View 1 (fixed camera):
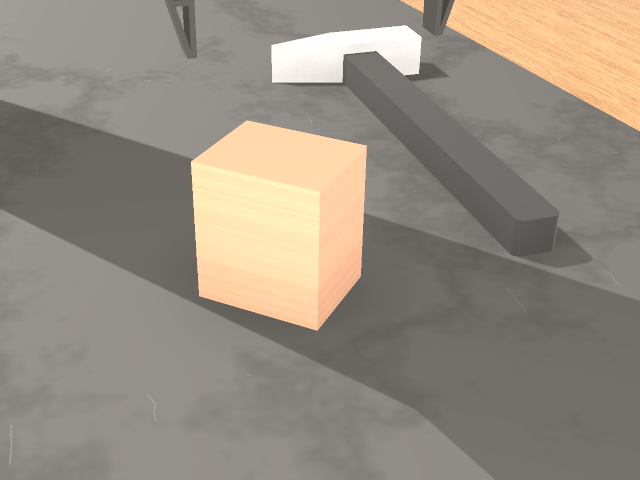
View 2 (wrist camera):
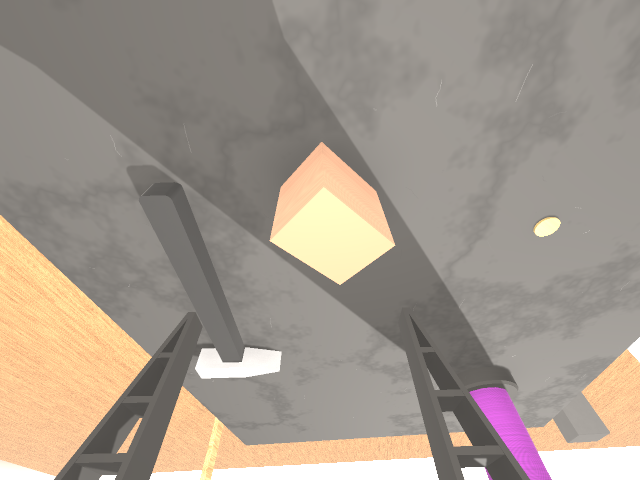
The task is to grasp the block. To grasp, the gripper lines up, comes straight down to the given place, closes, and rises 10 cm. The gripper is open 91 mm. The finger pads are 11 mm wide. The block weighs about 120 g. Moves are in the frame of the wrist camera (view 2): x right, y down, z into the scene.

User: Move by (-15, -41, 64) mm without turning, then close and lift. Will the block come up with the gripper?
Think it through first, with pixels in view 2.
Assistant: Open fingertips: (218, 232) and (350, 229)
Their height above the table: 22 mm
Way in: a finger hits the block at (363, 261).
Answer: No.
